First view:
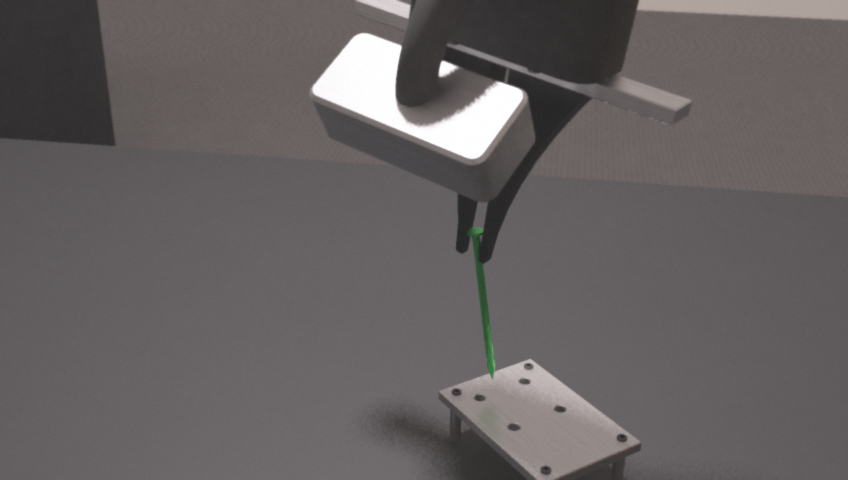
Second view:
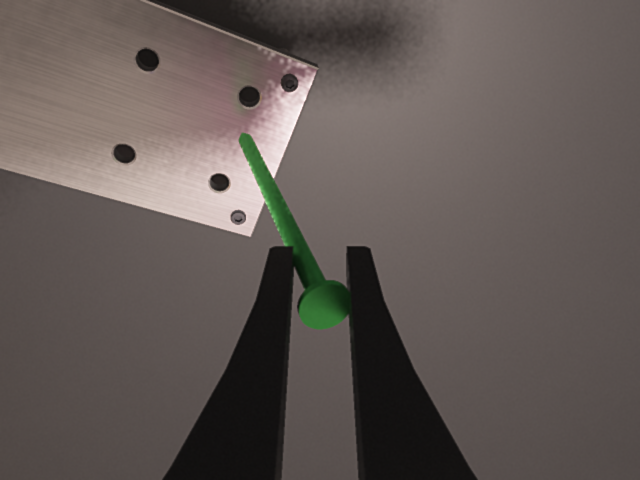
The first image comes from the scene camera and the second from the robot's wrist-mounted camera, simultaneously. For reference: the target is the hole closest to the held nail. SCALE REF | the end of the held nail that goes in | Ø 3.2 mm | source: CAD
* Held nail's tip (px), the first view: (492, 378)
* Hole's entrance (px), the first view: (479, 397)
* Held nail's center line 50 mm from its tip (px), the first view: (480, 272)
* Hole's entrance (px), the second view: (249, 97)
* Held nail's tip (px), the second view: (242, 133)
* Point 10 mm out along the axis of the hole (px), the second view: (250, 111)
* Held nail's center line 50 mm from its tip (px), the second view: (292, 237)
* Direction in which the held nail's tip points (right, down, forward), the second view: [-0.28, -0.49, 0.83]
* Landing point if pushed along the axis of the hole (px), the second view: (242, 122)
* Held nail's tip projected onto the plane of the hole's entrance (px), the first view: (491, 392)
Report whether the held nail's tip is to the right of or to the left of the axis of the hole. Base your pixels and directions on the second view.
Left
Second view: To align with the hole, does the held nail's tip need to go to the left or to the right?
Right
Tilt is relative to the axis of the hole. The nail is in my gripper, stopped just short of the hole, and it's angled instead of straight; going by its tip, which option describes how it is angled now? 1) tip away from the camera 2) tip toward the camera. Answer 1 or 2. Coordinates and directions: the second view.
1
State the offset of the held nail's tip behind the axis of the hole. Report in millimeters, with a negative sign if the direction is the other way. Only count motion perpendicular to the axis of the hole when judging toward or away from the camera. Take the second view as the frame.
6
